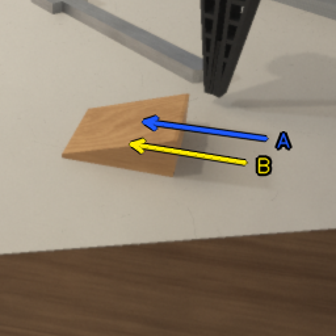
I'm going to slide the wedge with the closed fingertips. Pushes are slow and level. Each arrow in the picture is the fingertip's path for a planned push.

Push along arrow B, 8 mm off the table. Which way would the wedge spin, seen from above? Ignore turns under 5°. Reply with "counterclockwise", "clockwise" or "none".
clockwise

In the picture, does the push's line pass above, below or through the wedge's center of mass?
Below it

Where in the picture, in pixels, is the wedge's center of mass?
[140, 132]

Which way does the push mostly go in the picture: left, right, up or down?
left

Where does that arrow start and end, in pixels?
From [244, 162] to [132, 144]
